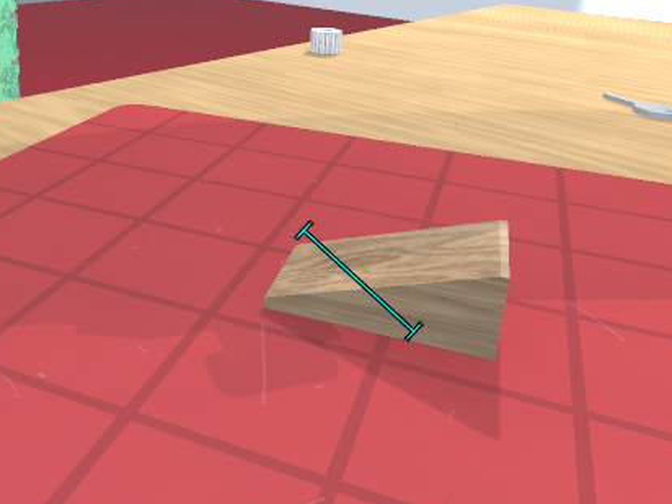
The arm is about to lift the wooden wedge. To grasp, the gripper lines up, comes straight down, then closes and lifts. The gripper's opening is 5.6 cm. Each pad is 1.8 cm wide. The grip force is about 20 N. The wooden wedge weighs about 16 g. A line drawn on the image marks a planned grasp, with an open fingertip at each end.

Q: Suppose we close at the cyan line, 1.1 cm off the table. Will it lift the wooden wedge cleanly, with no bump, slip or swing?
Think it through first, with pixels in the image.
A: Open fingertips: [303, 230] and [413, 331]
Way in: clear.
The fingers overlap it by 0.6 cm from their tips.
They meet a corner or a slope.
That's too steep for friction to hold.
Answer: No.
